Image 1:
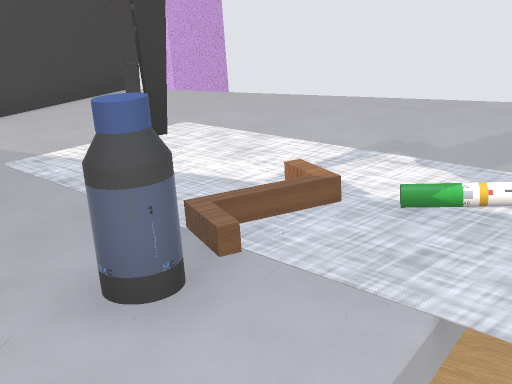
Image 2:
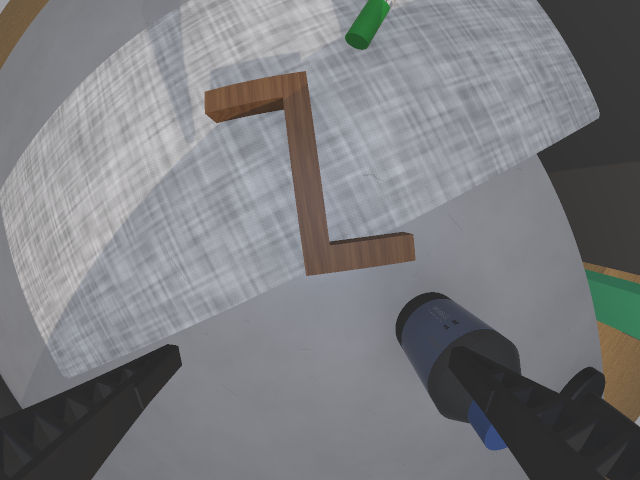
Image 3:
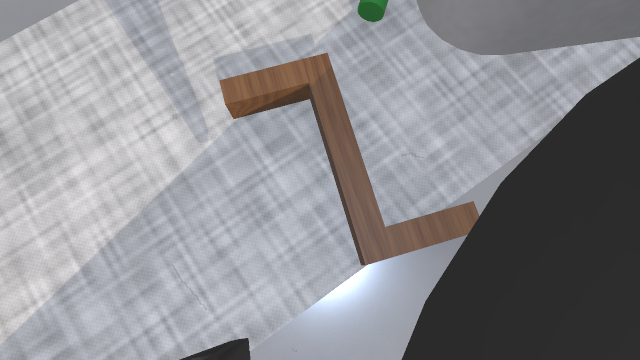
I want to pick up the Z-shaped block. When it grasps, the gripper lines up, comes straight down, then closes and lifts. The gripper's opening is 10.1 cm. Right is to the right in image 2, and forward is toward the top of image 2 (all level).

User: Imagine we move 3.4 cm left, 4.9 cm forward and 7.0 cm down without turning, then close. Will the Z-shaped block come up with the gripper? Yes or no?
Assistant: Yes
